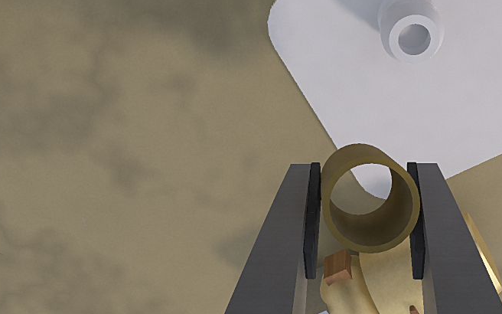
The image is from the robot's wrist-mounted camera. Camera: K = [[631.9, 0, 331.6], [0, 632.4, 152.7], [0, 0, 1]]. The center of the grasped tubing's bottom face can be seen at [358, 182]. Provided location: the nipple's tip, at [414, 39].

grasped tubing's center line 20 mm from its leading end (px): [365, 195]
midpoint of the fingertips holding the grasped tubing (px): [363, 175]
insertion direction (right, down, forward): [0.01, -0.47, 0.88]
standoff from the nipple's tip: 15 mm
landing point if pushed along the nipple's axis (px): [357, 152]

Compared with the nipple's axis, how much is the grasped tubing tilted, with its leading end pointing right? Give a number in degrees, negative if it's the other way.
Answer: -6

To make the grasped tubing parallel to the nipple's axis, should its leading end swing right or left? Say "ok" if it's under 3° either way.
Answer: right

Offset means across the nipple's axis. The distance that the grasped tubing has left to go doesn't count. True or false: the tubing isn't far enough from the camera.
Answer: False

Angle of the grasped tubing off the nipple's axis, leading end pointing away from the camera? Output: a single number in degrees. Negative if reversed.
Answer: 22

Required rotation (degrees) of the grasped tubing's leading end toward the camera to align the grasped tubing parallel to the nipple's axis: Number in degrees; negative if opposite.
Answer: 22
